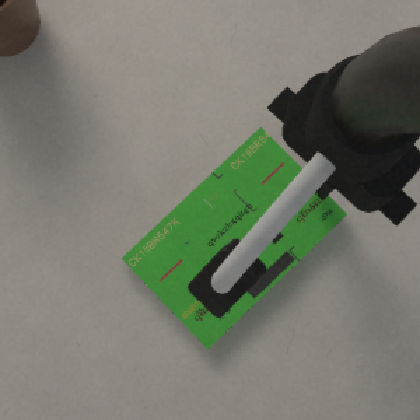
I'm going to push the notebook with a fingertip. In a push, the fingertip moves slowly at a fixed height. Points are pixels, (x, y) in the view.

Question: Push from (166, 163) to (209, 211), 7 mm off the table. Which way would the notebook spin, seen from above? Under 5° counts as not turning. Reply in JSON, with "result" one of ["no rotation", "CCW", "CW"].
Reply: {"result": "no rotation"}
